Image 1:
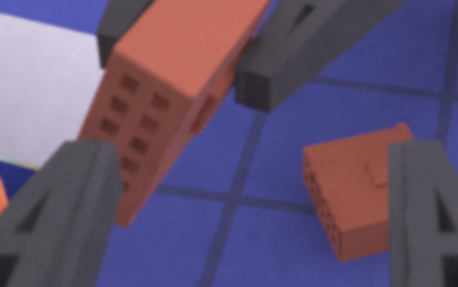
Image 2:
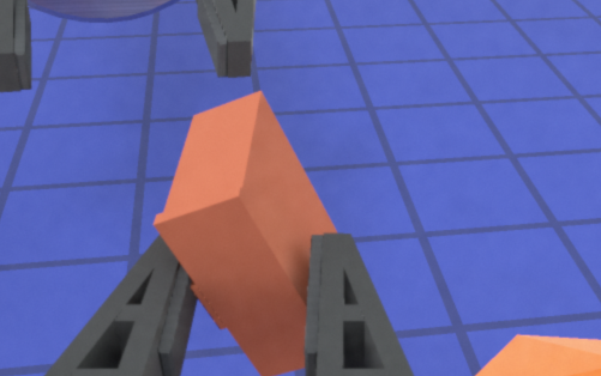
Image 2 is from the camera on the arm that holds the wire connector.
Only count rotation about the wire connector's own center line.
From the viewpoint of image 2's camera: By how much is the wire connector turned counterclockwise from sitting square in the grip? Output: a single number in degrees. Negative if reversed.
+22.4
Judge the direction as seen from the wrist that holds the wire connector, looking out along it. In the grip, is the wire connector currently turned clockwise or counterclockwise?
counterclockwise
